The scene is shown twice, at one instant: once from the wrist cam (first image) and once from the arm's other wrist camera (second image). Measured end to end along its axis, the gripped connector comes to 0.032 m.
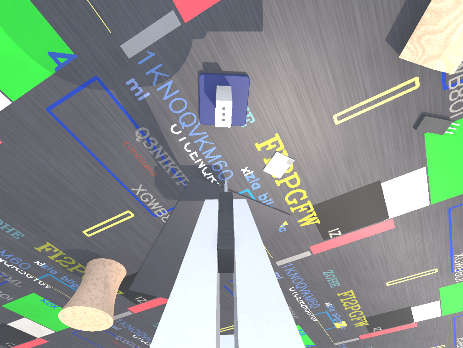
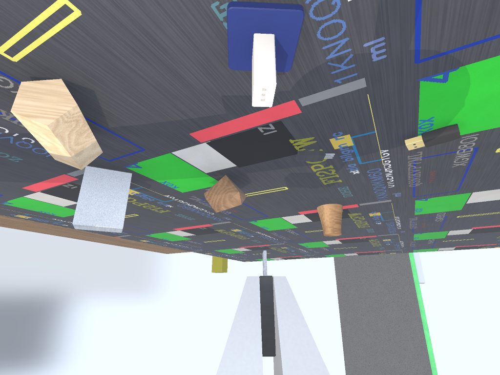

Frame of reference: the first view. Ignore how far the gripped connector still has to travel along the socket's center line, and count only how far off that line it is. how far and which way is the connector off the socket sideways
1 mm right
